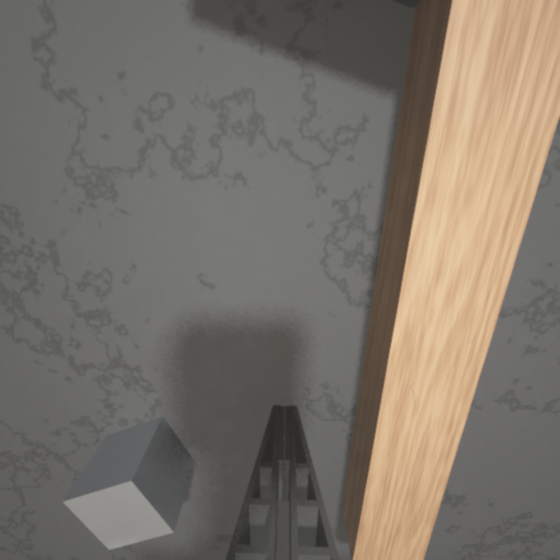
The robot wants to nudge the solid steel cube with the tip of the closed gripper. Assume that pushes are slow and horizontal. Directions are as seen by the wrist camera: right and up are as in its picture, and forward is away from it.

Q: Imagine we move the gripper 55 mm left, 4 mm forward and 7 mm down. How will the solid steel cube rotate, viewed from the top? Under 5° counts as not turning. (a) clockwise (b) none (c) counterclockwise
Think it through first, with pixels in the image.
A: The push goes from (284, 423) to (138, 437).
In the image, it goes mostly left.
The center of mass is at (137, 479). Projected to the push's height, it's at (145, 462).
The push's line passes above the center of mass.
Pushing left, above the center of mass, turns it counterclockwise.
Answer: c
